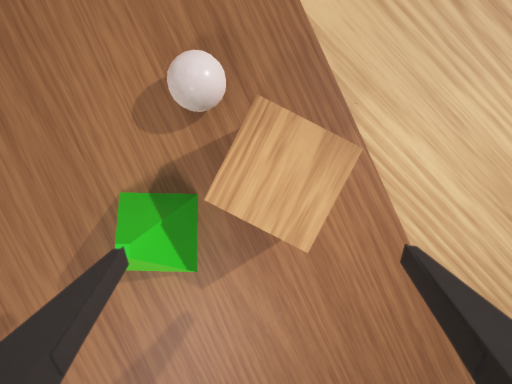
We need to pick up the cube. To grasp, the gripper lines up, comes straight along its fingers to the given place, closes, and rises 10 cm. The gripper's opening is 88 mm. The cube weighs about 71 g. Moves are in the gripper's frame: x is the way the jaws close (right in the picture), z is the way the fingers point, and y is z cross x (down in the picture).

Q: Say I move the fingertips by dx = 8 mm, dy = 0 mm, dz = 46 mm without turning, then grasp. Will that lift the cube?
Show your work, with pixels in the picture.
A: Open fingertips: (184, 189) and (376, 186)
Their height above the table: 37 mm
Way in: clear.
The fingers overlap it by 15 mm from their tips.
Width at the pads: 58 mm
Once gripped, the pads press on it about 15° from head-on.
Weight: about 71 g
Center of mass: (279, 175)
The pads can hold that.
Answer: Yes

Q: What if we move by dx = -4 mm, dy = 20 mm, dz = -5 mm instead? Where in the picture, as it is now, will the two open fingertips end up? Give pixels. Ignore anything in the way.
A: (123, 310) and (384, 309)

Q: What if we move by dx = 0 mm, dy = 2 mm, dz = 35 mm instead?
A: (161, 206) and (365, 204)

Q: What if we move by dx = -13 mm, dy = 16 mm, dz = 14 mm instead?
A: (117, 265) and (344, 263)
